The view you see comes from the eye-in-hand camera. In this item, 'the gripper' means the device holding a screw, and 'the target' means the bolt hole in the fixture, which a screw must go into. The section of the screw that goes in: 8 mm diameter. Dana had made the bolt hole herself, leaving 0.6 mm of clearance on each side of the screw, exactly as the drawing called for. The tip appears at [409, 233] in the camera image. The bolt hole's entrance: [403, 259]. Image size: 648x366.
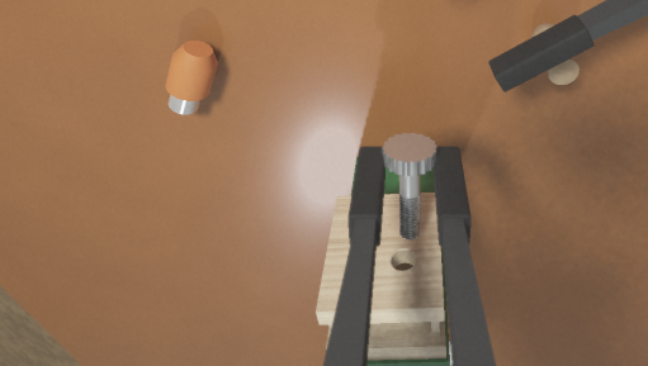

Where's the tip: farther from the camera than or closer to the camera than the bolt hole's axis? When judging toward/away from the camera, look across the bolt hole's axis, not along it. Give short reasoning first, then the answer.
Tip at [409, 233], bolt hole at [403, 259]
Gap along the axis ≈ 7.7 mm
Pushed straight in, it lands at [411, 246]
Its miss has a component of 11.8 px farther from the camera
Scale that way ≈ 2.15 px/mm
Offset = 11.8 / 2.15 = 5.5 mm
Answer: Farther
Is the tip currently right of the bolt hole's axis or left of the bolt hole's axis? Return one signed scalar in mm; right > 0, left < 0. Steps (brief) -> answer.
Tip at [409, 233], bolt hole at [403, 259]
Gap along the axis ≈ 7.7 mm
Pushed straight in, it lands at [411, 246]
Its miss has a component of 9.2 px right
Scale that way ≈ 2.59 px/mm
Offset = 9.2 / 2.59 = 3.6 mm
Answer: +3.6
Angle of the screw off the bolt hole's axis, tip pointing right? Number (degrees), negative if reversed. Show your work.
Tip at [409, 233]
30 mm back along its center line: [409, 168]
If it were straight, that would be at [404, 174]
The difference has a component of 6.4 px right
At about 2.81 px/mm, that's 6.4 / 2.81 = 2.3 mm
Its tail end leans asin(2.3 / 30) = 4° that way, so its tip points left
Answer: -4
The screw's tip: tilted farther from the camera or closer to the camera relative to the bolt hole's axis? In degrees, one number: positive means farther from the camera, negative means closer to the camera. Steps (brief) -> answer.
If it were straight, the screw would be seen about 41° from end-on
It's seen about 48° from end-on
Its tail end leans 48 - 41 = 7° farther from the camera, so its tip points closer to the camera
Answer: -7
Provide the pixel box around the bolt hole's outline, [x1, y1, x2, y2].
[391, 249, 415, 269]
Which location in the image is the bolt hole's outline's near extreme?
[404, 269]
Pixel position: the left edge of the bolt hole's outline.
[391, 260]
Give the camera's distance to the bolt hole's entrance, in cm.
20.4 cm
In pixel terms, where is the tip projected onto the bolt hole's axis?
[401, 245]
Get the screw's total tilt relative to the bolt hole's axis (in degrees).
8
